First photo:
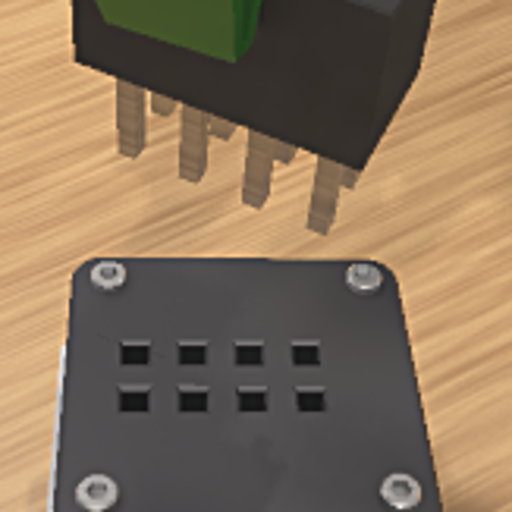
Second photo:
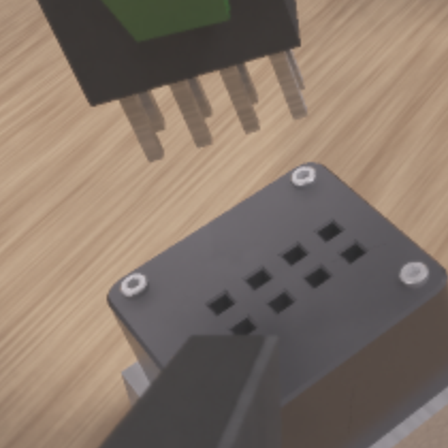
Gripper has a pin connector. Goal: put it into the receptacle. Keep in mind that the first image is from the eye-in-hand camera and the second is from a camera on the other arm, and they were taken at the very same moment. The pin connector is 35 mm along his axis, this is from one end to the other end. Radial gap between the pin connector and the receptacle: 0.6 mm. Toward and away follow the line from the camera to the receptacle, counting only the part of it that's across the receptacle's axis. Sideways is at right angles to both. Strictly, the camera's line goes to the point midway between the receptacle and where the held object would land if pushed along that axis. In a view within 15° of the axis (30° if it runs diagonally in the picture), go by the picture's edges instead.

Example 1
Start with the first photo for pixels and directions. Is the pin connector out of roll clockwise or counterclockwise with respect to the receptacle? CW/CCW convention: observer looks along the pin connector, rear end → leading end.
clockwise

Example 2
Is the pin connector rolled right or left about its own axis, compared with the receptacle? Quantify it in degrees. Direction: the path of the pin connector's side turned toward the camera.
left, 28°

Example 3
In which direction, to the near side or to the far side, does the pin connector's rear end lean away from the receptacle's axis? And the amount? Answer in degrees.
near side, 5°
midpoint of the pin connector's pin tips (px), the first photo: x=238, y=164
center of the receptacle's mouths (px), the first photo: x=222, y=375
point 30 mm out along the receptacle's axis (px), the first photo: x=235, y=217
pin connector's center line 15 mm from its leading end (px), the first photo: x=248, y=67
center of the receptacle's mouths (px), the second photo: x=287, y=276
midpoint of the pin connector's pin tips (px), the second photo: x=228, y=121
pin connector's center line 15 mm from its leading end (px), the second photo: x=196, y=47
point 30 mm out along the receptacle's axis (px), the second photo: x=241, y=158
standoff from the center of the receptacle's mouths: 38.4 mm
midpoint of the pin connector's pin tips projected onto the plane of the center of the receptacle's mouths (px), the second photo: x=288, y=276
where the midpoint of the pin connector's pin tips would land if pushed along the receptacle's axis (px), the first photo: x=222, y=375
